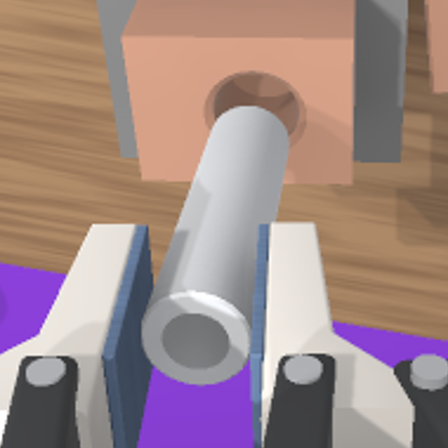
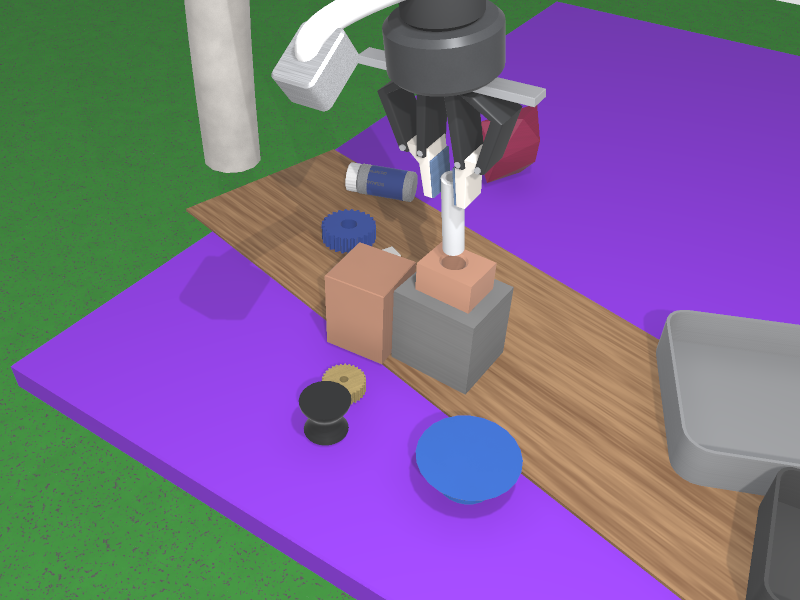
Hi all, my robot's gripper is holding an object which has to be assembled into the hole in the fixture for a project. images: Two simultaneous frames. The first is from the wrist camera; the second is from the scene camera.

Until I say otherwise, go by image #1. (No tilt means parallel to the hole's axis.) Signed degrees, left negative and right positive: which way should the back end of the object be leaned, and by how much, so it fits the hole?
+2°

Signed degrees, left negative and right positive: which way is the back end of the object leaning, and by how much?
-2°

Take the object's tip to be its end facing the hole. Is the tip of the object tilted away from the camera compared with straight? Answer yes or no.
yes

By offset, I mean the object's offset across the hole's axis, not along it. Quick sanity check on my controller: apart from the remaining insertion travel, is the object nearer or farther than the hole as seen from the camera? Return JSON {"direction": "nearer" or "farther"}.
{"direction": "nearer"}

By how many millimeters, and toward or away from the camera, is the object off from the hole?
2.1 mm toward the camera.
